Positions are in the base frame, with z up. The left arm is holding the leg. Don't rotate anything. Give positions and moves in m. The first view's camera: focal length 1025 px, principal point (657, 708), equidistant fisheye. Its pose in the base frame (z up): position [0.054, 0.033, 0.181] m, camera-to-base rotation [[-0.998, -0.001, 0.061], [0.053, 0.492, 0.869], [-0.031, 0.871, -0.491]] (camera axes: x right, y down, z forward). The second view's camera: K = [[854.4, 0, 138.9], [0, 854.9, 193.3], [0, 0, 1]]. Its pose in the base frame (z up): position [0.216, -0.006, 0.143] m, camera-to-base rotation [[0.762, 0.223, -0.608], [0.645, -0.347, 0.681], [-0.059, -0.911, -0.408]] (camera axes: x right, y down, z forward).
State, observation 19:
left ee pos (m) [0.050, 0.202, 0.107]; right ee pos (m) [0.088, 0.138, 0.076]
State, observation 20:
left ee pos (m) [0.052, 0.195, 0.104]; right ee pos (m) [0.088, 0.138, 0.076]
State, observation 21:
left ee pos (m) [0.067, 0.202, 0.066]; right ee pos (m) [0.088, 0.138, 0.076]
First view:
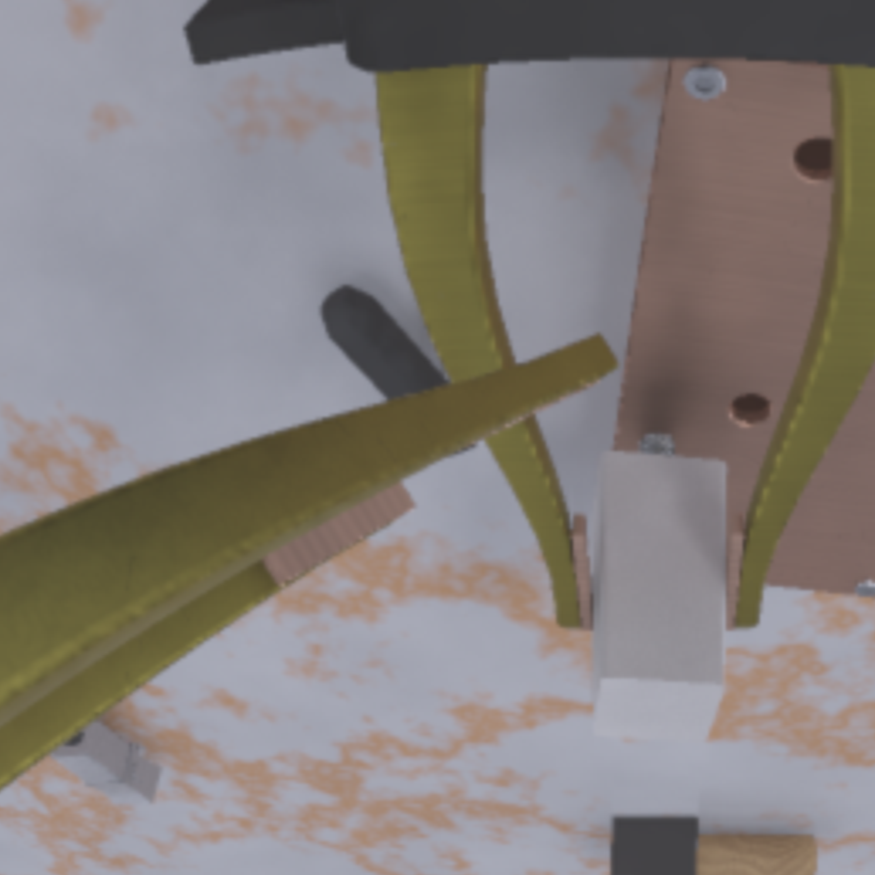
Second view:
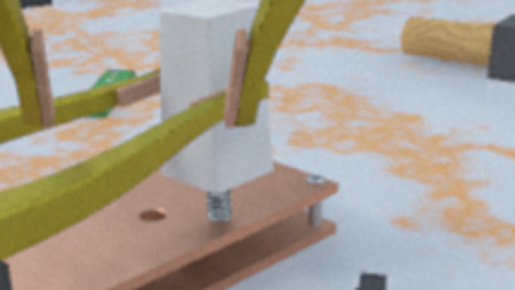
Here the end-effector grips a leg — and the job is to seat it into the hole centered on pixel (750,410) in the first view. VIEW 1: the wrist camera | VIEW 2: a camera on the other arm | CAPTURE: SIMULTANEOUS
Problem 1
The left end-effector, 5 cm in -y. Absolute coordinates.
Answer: [0.067, 0.152, 0.066]
